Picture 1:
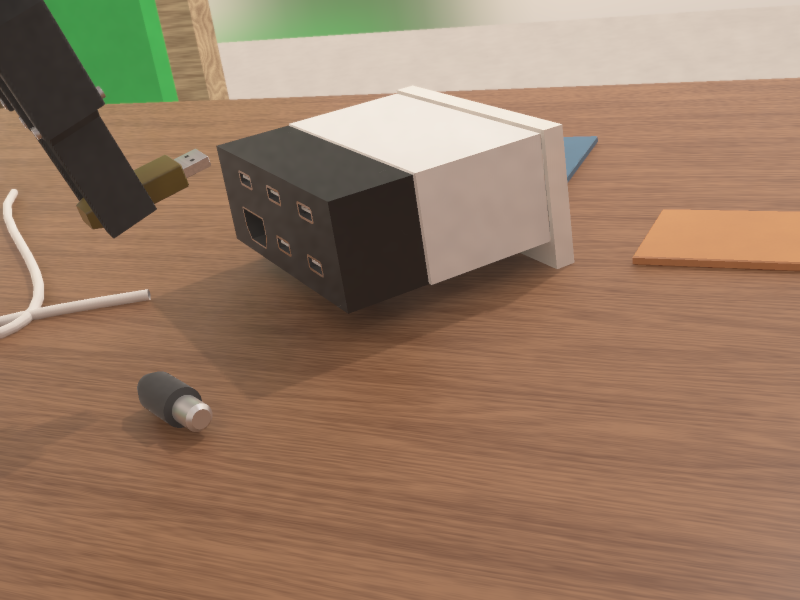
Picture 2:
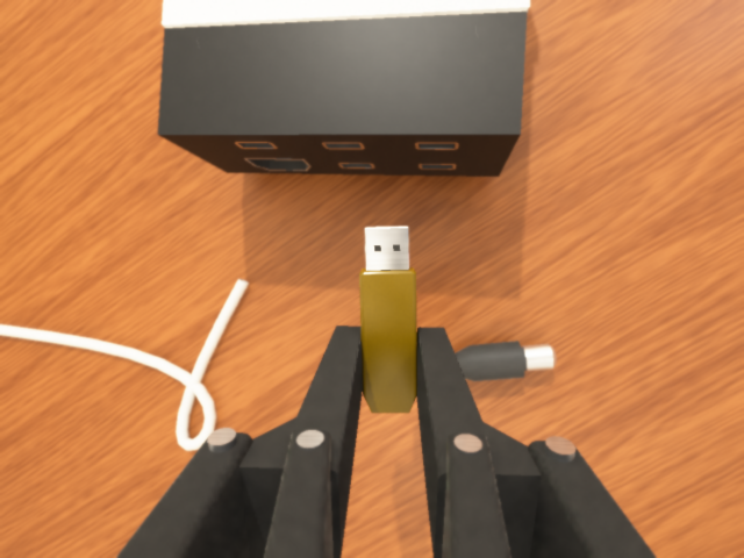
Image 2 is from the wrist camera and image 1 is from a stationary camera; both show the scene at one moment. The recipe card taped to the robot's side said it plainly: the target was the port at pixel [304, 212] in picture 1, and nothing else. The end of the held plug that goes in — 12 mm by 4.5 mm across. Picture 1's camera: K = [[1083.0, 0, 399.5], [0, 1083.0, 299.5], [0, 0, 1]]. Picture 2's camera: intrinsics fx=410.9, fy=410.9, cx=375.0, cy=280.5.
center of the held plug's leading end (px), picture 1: [203, 156]
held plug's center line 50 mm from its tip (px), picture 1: [92, 213]
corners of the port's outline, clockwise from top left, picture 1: [297, 203], [310, 210], [312, 221], [299, 214]
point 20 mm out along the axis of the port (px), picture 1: [261, 226]
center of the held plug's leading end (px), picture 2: [386, 227]
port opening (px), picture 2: [436, 145]
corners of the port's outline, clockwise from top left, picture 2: [418, 143], [455, 143], [454, 148], [419, 148]
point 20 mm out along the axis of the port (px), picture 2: [433, 202]
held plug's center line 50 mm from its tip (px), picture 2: [390, 396]
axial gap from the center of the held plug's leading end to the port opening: 34 mm
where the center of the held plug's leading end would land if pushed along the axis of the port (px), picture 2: [393, 106]
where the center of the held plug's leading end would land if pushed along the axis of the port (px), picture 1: [279, 135]
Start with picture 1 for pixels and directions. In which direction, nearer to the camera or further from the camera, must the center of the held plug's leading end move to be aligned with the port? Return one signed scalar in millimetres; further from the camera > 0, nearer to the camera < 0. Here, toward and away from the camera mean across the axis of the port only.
-2
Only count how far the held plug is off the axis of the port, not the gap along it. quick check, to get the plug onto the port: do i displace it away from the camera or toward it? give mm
toward the camera, 2 mm
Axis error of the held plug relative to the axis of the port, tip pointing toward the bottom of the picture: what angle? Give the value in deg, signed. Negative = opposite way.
-10
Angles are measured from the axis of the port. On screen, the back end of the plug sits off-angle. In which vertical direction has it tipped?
Down
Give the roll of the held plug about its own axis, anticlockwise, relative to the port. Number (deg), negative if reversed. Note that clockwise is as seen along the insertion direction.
-7
